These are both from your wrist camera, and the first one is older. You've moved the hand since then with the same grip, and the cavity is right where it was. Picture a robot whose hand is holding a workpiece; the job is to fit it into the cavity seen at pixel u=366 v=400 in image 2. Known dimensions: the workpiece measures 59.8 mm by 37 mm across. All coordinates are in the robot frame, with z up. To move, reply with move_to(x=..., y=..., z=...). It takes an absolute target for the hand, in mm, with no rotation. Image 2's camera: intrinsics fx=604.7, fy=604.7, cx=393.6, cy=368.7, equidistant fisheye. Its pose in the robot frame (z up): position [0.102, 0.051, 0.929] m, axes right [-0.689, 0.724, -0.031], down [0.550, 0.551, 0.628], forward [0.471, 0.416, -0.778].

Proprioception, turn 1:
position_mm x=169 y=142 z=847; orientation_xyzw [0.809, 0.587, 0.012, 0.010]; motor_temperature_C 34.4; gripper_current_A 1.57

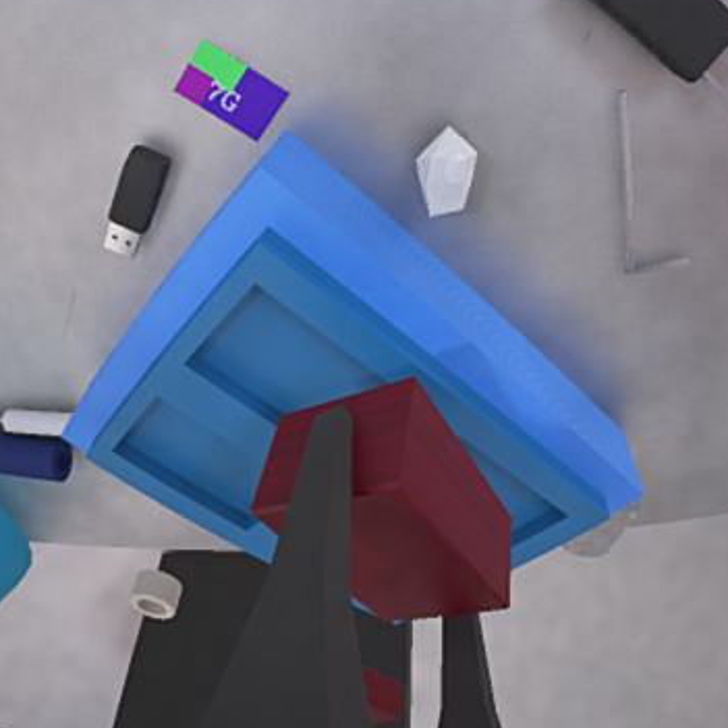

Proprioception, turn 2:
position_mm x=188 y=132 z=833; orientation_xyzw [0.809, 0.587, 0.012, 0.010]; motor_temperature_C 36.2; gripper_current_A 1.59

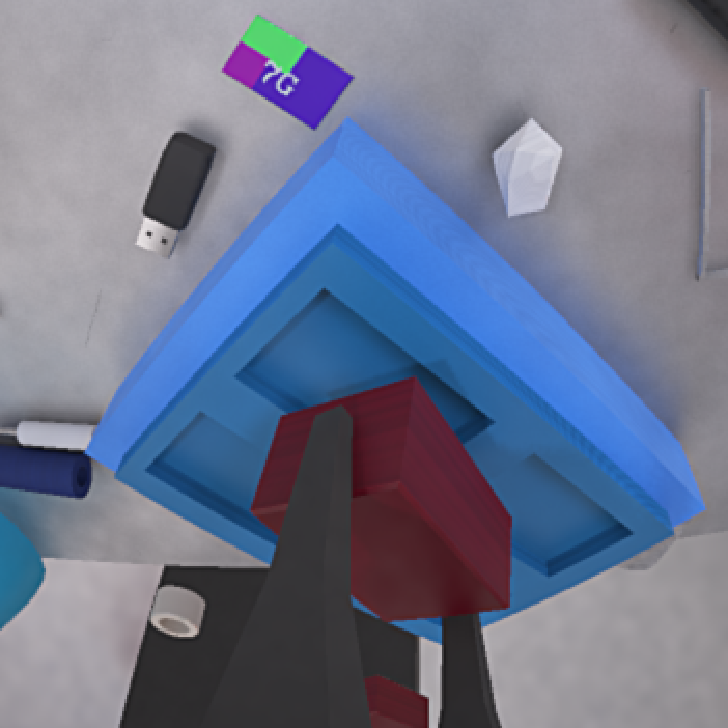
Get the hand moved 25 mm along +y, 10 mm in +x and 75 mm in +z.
move_to(x=198, y=157, z=908)

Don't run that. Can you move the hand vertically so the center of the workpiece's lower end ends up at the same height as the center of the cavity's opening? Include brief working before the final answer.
Now at x=188 y=132 z=833
Move by x=0 y=0 z=-14
x: 188 + 0 = 188
y: 132 + 0 = 132
z: 833 - 14 = 819
Final answer: move_to(x=188, y=132, z=819)
